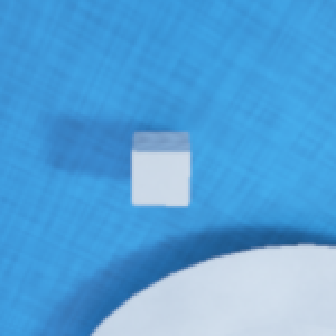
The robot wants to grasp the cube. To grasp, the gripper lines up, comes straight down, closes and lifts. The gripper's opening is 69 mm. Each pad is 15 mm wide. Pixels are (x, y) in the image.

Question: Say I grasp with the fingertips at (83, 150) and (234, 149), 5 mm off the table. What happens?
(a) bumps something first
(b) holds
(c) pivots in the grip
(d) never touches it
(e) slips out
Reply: b
